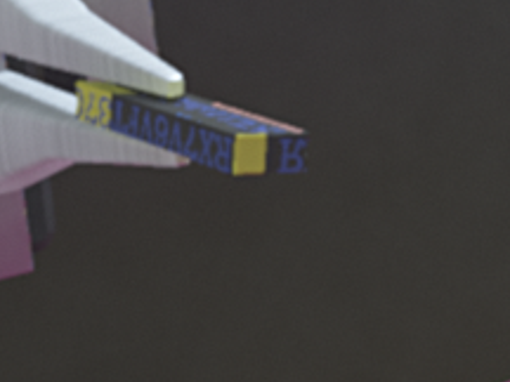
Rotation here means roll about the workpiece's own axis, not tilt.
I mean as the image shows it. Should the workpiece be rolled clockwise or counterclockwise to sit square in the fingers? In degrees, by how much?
Counterclockwise, 10.1 deg
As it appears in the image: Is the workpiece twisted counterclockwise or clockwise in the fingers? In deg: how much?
Clockwise, 10.1 deg
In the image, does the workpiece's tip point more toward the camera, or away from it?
Toward
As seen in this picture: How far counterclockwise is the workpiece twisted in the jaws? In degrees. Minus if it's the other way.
-10.1
